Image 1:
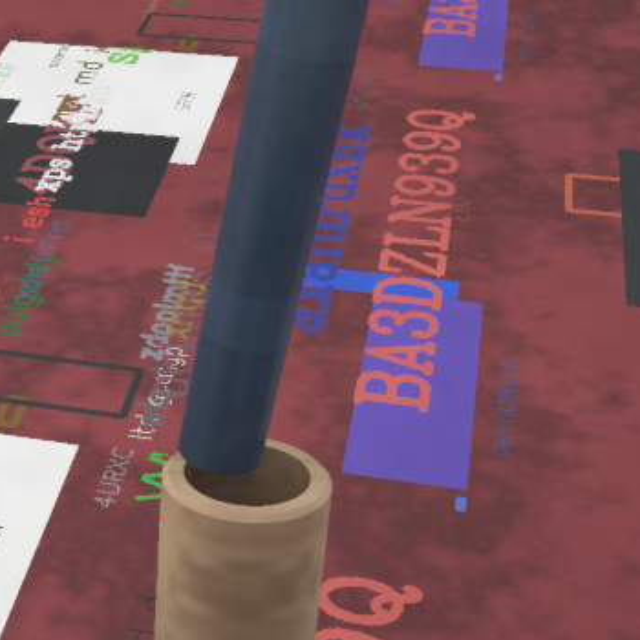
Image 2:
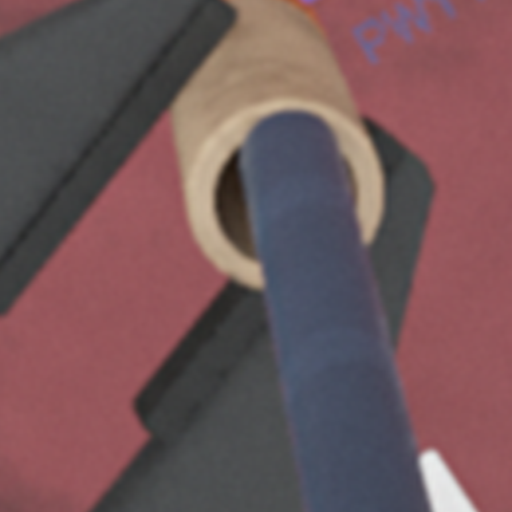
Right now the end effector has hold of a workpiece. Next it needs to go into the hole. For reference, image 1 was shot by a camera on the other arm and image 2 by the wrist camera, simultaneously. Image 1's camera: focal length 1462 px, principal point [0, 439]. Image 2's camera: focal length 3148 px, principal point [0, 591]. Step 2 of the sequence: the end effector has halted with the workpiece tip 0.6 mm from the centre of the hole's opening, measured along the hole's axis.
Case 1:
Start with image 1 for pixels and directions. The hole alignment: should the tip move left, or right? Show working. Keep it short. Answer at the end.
Tip at [219, 450], hole at [246, 473]
Gap along the axis ≈ 0.6 mm
Pushed straight in, it lands at [219, 457]
Its miss has a component of 28.7 px left
Scale that way ≈ 14.69 px/mm
Offset = 28.7 / 14.69 = 2.0 mm
Answer: Right
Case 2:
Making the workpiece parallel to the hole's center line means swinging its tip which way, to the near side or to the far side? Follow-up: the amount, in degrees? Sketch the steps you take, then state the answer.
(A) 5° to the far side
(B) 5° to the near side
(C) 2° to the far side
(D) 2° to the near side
If it were straight, the workpiece would be seen about 61° from end-on
It's seen about 56° from end-on
Its tail end leans 61 - 56 = 5° to the near side, so its tip points to the far side
Answer: B
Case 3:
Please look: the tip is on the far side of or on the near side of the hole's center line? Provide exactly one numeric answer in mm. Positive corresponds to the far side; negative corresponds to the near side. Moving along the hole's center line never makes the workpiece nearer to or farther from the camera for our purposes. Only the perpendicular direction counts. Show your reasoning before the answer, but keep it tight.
Image 1: tip at [219, 450], hole at [246, 473]
Image 2: tip at [290, 155], hole at [285, 198]
Let g be the gap along the axis, d the offset away from image 1's camera, and s the offset to the right in image 1
s ≈ -2.0 mm
In image 1 it looks 1.4 mm out along the axis: 0.87 g + 0.49 d + 0.01 s = 1.4
In image 2 it looks 1.0 mm across the axis (right is positive): 0.92 d + 0.4 s = 1.0
Solving: g = 0.5 mm, d = 2.0 mm
Answer: 2.0
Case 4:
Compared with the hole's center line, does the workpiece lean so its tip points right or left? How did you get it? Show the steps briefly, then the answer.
Tip at [219, 450]
30 mm back along its center line: [310, 28]
If it were straight, that would be at [249, 10]
The difference has a component of 61.8 px right
At about 17.3 px/mm, that's 61.8 / 17.3 = 3.6 mm
Its tail end leans asin(3.6 / 30) = 7° that way, so its tip points left
Answer: Left
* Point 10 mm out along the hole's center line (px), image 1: [257, 340]
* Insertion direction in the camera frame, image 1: [0.01, 0.88, 0.48]
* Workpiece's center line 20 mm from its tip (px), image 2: [322, 302]
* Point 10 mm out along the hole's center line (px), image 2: [299, 245]
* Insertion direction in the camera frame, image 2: [0.01, -0.38, 0.93]
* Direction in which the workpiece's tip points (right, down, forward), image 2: [-0.01, -0.51, 0.86]
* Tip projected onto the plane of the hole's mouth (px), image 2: [289, 152]
